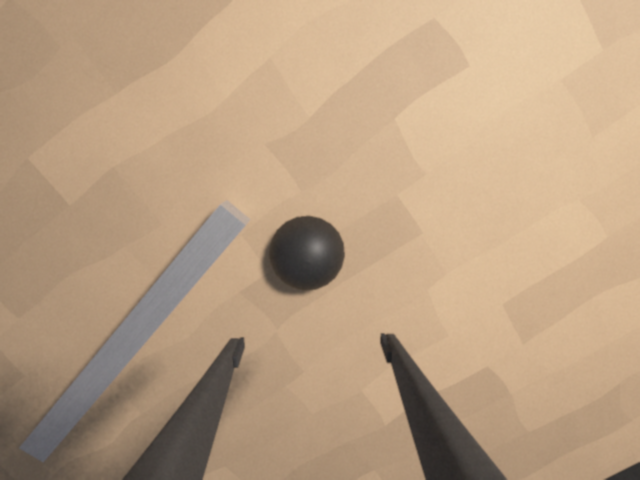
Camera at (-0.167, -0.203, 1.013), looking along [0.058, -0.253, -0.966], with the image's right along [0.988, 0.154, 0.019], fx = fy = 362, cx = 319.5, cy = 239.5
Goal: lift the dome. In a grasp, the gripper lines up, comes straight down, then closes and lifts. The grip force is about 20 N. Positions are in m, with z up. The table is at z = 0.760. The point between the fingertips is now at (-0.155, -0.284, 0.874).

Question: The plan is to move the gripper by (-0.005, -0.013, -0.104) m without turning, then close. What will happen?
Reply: It slips out of the fingers as they lift.

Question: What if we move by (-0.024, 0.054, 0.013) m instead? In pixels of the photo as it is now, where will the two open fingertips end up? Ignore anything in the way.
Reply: (185, 218) and (350, 214)

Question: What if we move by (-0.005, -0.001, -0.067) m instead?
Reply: (257, 283) and (352, 280)
